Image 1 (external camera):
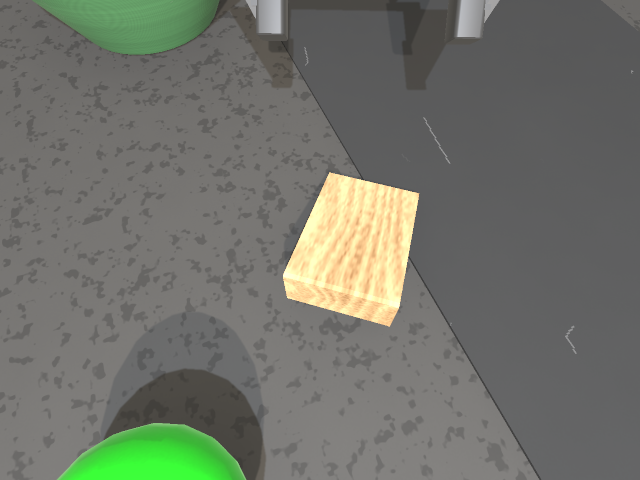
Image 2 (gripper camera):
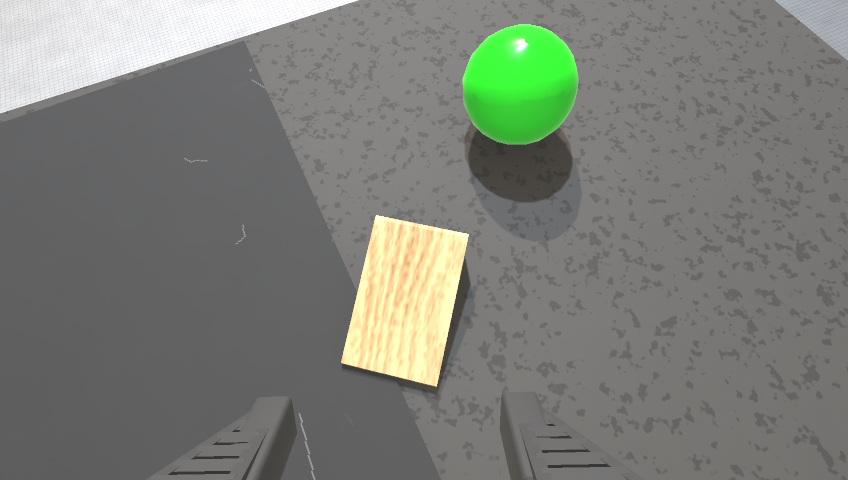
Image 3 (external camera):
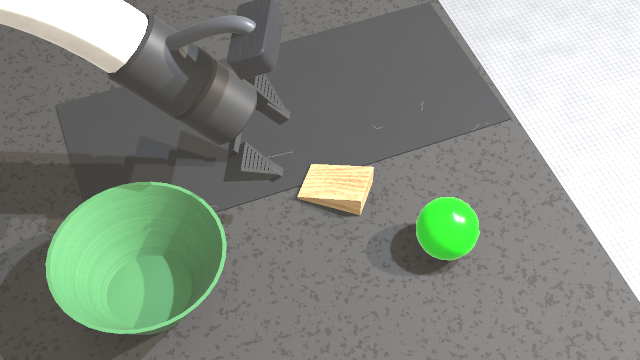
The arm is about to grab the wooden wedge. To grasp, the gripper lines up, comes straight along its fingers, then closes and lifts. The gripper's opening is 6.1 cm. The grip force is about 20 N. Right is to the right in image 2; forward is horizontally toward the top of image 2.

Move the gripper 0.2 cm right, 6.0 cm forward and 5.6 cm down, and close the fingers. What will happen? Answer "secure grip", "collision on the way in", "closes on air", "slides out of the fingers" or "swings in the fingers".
secure grip

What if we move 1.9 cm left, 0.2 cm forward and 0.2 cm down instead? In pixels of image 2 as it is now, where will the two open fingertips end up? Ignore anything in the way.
(234, 410) and (434, 406)

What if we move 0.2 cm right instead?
(301, 415) and (506, 412)
